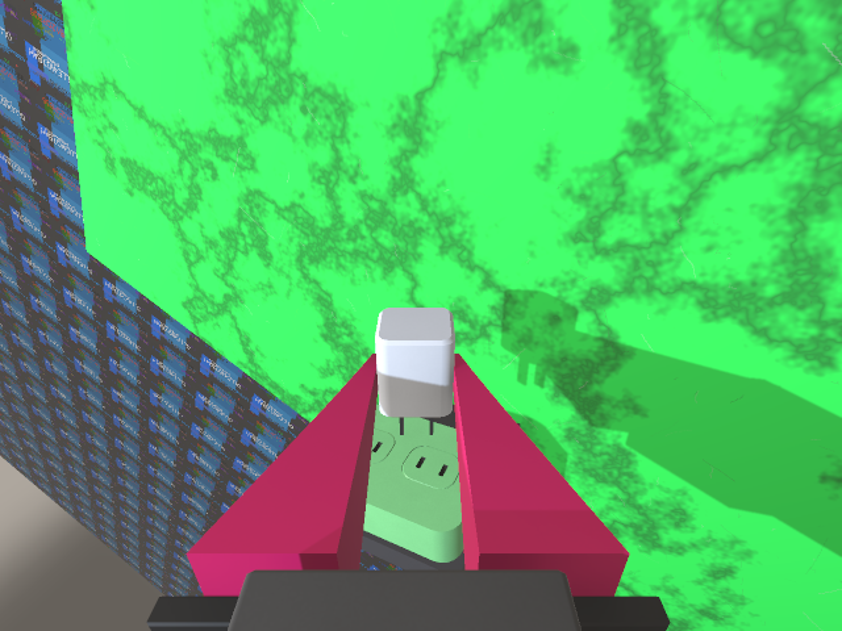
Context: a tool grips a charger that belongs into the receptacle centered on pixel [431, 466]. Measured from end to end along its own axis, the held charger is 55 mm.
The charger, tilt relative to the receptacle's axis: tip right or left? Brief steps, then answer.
Tip at [416, 430]
50 mm back along its center line: [415, 333]
If it were straight, that would be at [409, 335]
The difference has a component of 5.7 px right
At about 2.63 px/mm, that's 5.7 / 2.63 = 2.2 mm
Its tail end leans asin(2.2 / 50) = 3° that way, so its tip points left
Final answer: Left
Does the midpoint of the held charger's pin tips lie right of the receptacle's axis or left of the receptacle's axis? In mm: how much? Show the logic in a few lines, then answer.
Tip at [416, 430], receptacle at [431, 466]
Gap along the axis ≈ 41.4 mm
Pushed straight in, it lands at [421, 493]
Its miss has a component of 12.3 px left
Scale that way ≈ 2.01 px/mm
Offset = 12.3 / 2.01 = 6.1 mm
Final answer: Left, 6.1 mm
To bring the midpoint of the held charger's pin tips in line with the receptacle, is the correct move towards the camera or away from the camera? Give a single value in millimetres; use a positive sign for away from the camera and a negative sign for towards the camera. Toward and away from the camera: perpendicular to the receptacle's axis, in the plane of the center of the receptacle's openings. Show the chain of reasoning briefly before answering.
Tip at [416, 430], receptacle at [431, 466]
Gap along the axis ≈ 41.4 mm
Pushed straight in, it lands at [421, 493]
Its miss has a component of 25.9 px towards the camera
Scale that way ≈ 1.67 px/mm
Offset = 25.9 / 1.67 = 15.5 mm
Final answer: 15.5
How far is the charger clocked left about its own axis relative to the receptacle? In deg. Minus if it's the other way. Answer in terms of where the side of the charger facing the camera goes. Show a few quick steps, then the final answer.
Across its tip, its midline runs from [400, 430] to [433, 430]
Matched to the receptacle, that would run from [402, 425] to [431, 435]
So it's rolled about 26° right
Final answer: -26
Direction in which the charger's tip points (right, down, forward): [0.00, 0.87, 0.49]
